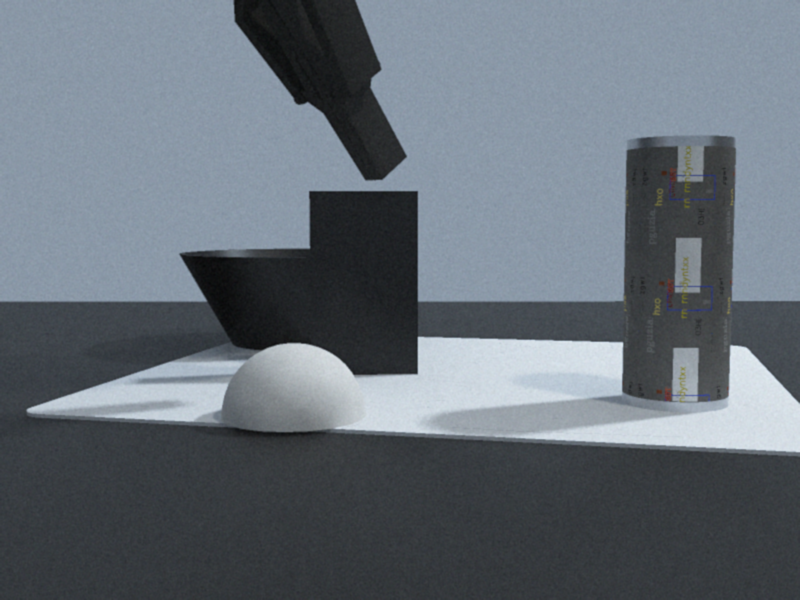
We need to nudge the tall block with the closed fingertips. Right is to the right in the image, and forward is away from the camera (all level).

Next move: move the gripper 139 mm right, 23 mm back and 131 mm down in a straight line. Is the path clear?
No
